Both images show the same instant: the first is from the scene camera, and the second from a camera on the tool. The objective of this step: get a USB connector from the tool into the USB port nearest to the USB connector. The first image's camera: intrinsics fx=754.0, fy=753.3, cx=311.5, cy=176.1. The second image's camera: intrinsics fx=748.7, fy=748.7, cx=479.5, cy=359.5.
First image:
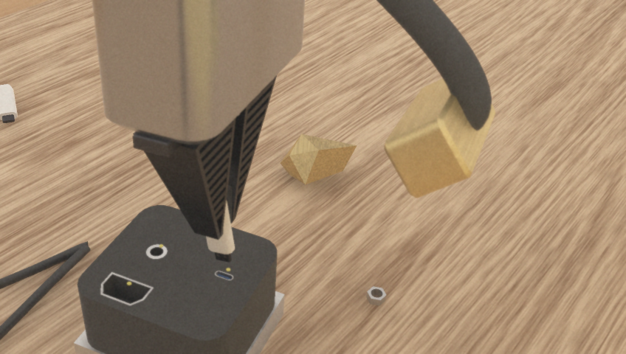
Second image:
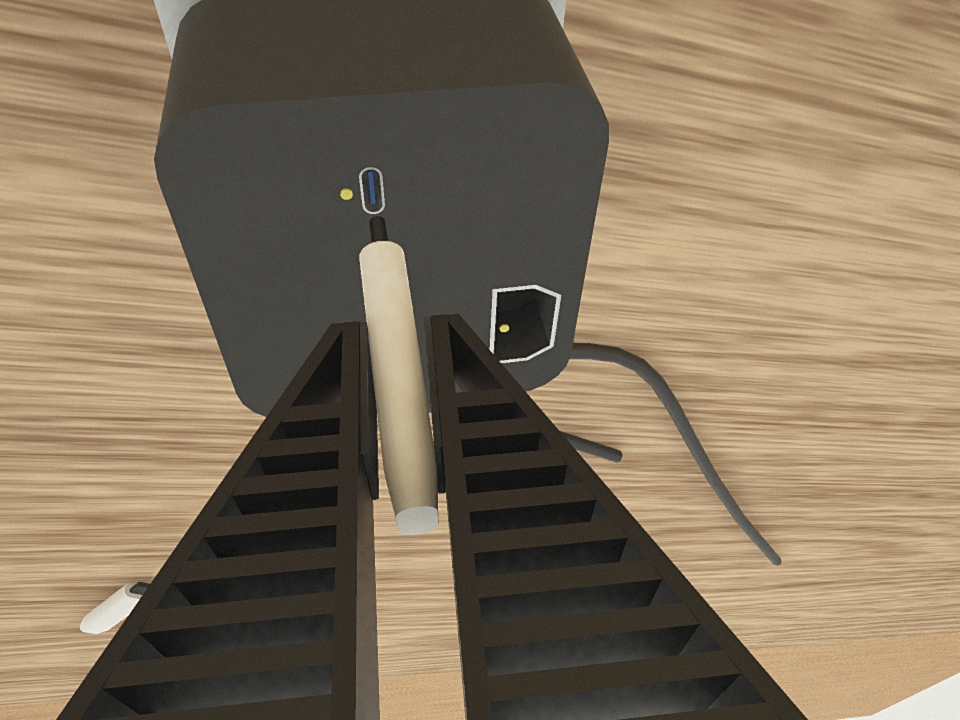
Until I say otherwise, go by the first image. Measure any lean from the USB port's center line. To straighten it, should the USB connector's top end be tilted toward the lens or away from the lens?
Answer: Toward the lens, 4 degrees.
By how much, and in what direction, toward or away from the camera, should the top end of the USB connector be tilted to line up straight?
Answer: 4° toward the camera
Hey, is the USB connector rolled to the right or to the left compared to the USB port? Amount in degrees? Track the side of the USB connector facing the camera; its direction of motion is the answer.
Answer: Right, 2 degrees
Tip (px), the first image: (223, 259)
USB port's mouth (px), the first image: (224, 275)
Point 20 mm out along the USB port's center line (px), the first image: (223, 245)
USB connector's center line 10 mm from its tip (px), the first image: (220, 243)
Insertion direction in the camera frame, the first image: [-0.06, 0.79, 0.61]
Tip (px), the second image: (378, 233)
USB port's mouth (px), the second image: (372, 191)
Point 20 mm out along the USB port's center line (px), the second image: (382, 271)
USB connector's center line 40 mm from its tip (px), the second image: (409, 460)
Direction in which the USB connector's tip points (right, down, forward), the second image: [-0.17, -0.84, 0.51]
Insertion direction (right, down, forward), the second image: [-0.17, -0.76, 0.63]
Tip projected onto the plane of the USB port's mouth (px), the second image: (373, 191)
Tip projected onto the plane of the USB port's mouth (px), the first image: (223, 275)
